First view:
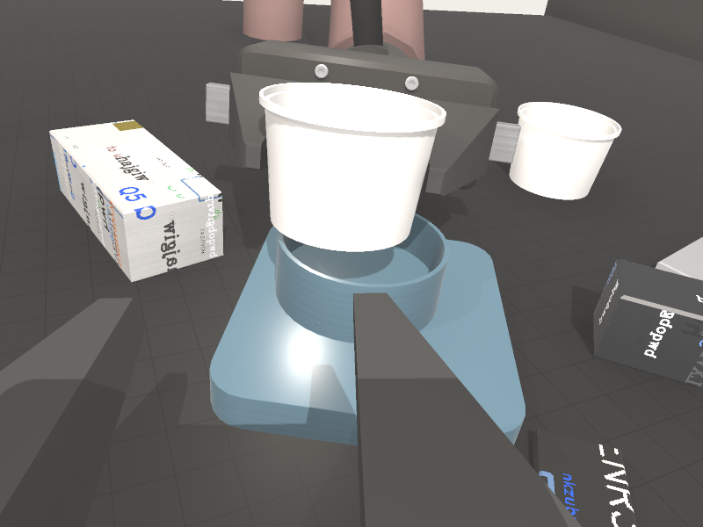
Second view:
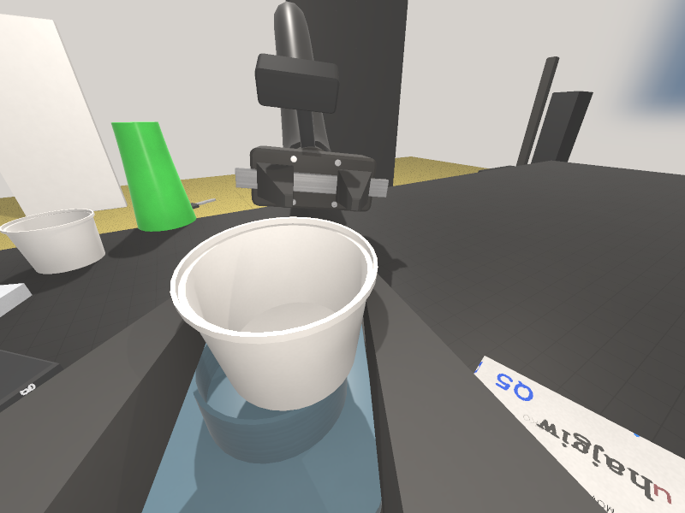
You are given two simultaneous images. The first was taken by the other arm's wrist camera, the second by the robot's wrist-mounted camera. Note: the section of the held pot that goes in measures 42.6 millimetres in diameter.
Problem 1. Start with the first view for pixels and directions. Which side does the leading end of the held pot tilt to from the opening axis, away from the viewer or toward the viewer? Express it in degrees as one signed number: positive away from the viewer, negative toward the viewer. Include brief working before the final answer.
If it were straight, the held pot would be seen about 61° from end-on
It's seen about 67° from end-on
Its upper end leans 67 - 61 = 6° away from the viewer, so its leading end points toward the viewer
Answer: -6
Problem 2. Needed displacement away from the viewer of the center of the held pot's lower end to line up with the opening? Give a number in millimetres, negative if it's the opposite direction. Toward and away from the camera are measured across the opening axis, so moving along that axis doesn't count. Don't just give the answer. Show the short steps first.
The first view: leading end at (340, 220), opening at (364, 237)
The second view: leading end at (293, 346), opening at (273, 349)
Let g be the gap along the axis, d the offset away from the first view's camera, and s the offset to the right in the first view
s ≈ -7.6 mm
In the first view it looks 4.0 mm out along the axis: 0.87 g + 0.5 d + 0.01 s = 4.0
In the second view it looks -0.8 mm out along the axis: 0.71 g - 0.68 d + 0.2 s = -0.8
Solving: g = 3.3 mm, d = 2.4 mm
Answer: -2.4
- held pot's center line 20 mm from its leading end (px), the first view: (347, 157)
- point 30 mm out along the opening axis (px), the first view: (376, 143)
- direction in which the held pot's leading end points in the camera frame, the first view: [-0.11, 0.89, 0.44]
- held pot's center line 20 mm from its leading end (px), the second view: (287, 303)
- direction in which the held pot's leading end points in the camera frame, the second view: [-0.01, 0.83, 0.56]
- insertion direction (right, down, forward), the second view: [0.01, 0.88, 0.47]
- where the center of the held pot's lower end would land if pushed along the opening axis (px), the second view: (294, 353)
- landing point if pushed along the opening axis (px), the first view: (339, 230)
